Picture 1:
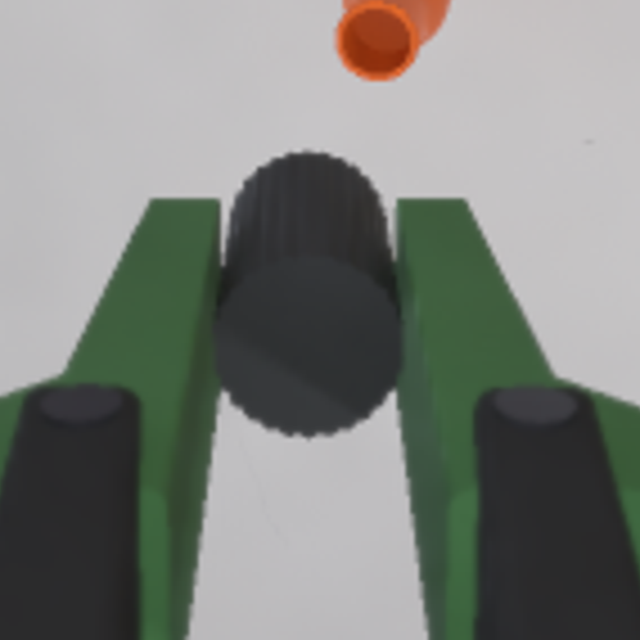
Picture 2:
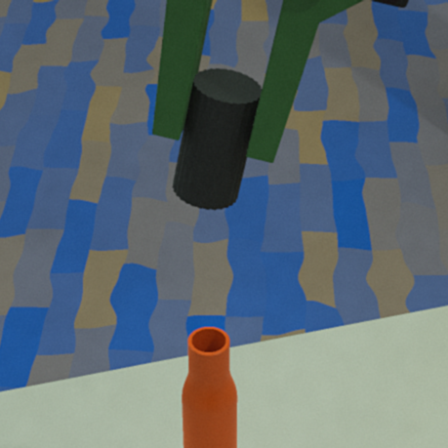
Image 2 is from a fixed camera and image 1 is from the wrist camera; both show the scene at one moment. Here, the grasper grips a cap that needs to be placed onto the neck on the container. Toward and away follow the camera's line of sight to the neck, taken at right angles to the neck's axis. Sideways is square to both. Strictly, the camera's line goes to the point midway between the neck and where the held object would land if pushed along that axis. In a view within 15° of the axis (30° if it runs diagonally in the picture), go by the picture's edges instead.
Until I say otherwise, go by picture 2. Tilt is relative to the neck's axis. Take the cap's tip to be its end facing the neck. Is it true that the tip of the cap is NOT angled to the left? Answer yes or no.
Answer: no

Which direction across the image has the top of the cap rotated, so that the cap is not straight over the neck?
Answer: Right

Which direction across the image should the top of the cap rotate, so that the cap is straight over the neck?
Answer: Left

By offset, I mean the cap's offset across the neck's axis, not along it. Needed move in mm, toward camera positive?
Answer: -3 mm

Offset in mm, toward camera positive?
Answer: 3 mm

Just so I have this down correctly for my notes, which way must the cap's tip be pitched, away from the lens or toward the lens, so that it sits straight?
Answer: Away

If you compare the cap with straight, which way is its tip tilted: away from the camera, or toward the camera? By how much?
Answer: Toward the camera, 2.8 degrees
